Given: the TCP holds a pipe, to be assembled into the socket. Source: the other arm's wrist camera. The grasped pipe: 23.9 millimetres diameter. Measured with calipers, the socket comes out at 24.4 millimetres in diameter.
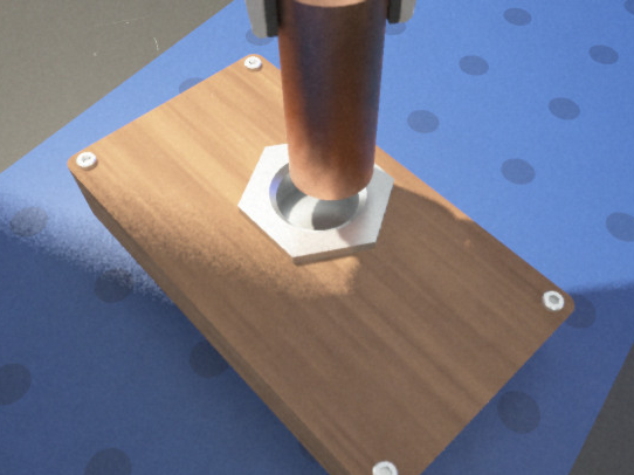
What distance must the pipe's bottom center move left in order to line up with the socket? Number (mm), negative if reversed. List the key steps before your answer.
Bottom at (331, 168), socket at (317, 192)
Gap along the axis ≈ 6.2 mm
Pushed straight in, it lands at (330, 182)
Its miss has a component of 12.2 px right
Scale that way ≈ 3.42 px/mm
Offset = 12.2 / 3.42 = 3.6 mm
Answer: 3.6

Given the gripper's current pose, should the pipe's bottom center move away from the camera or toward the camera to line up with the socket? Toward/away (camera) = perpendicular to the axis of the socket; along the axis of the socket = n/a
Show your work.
Bottom at (331, 168), socket at (317, 192)
Gap along the axis ≈ 6.2 mm
Pushed straight in, it lands at (330, 182)
Its miss has a component of 10.0 px away from the camera
Scale that way ≈ 2.69 px/mm
Offset = 10.0 / 2.69 = 3.7 mm
Answer: Toward

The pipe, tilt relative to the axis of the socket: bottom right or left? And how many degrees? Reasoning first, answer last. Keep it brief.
Bottom at (331, 168)
30 mm back along its center line: (331, 78)
If it were straight, that would be at (336, 84)
The difference has a component of 6.0 px left
At about 4.19 px/mm, that's 6.0 / 4.19 = 1.4 mm
Its top leans asin(1.4 / 30) = 3° that way, so its bottom points right
Answer: Right, 3°

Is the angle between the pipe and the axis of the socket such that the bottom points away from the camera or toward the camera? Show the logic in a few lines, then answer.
If it were straight, the pipe would be seen about 41° from end-on
It's seen about 45° from end-on
Its top leans 45 - 41 = 4° away from the camera, so its bottom points toward the camera
Answer: Toward
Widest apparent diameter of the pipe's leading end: 84 px
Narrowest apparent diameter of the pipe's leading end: 60 px
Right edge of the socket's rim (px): (359, 194)
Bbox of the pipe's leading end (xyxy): [289, 139, 373, 200]
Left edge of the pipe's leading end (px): (289, 168)
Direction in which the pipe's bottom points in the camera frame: [0.02, 0.56, 0.83]
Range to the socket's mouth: 16.5 cm
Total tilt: 5°
